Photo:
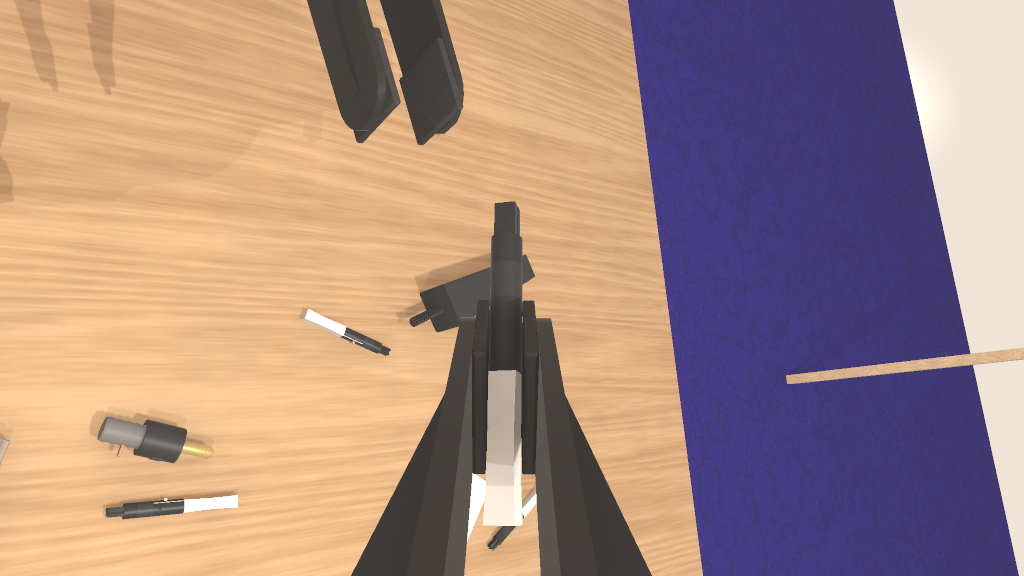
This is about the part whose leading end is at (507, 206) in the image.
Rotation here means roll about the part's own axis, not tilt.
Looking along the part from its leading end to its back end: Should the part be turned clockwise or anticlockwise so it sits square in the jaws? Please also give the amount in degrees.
14° anticlockwise
